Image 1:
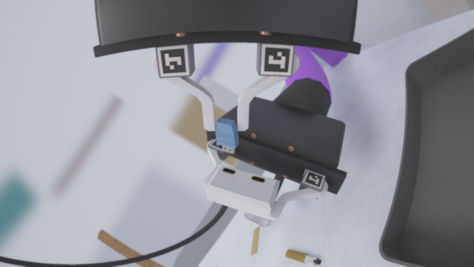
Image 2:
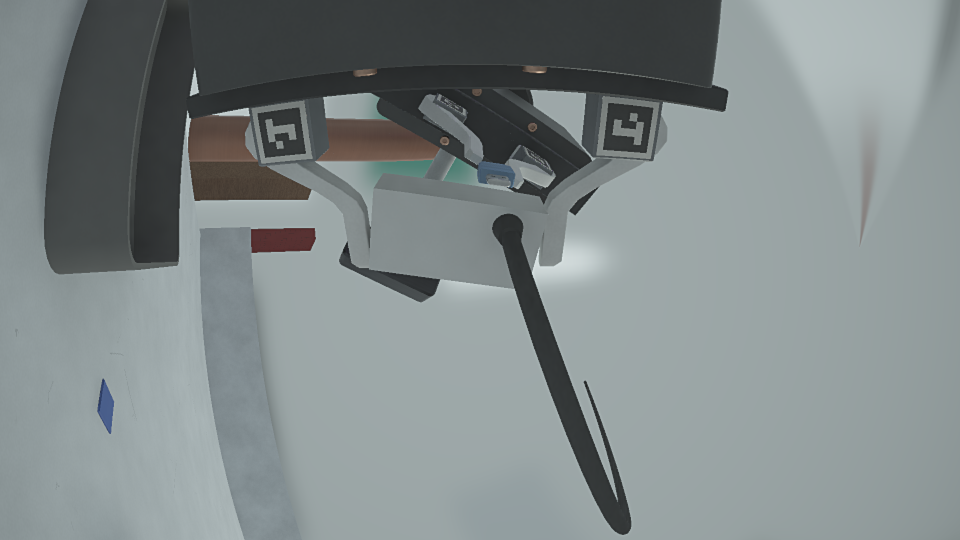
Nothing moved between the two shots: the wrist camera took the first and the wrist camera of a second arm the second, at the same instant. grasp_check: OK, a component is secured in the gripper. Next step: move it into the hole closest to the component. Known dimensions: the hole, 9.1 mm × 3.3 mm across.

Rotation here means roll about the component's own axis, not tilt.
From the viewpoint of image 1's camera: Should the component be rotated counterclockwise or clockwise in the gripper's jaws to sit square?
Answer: counterclockwise
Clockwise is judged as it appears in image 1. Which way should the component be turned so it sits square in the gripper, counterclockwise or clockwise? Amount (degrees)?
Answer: 23.7° counterclockwise
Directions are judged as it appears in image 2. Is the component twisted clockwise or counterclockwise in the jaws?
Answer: counterclockwise
